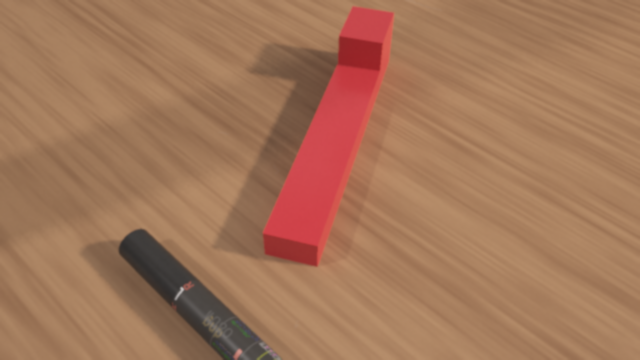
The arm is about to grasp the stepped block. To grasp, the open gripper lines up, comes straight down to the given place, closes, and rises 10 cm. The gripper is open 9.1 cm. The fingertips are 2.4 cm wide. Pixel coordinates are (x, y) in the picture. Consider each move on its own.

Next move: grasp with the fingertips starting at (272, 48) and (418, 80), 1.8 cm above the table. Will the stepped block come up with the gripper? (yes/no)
yes

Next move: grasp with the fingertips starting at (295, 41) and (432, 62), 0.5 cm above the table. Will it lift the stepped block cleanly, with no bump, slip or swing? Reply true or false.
true

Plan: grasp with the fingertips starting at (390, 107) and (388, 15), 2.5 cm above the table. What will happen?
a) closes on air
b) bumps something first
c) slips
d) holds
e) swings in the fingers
d

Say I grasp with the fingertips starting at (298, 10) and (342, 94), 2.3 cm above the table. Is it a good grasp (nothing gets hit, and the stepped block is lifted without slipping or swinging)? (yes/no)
no

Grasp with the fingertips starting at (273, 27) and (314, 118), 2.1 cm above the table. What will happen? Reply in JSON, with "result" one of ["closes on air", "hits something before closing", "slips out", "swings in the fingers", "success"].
{"result": "closes on air"}

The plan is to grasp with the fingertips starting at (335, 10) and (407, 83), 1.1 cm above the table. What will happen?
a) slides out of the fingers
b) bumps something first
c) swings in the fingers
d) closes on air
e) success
a
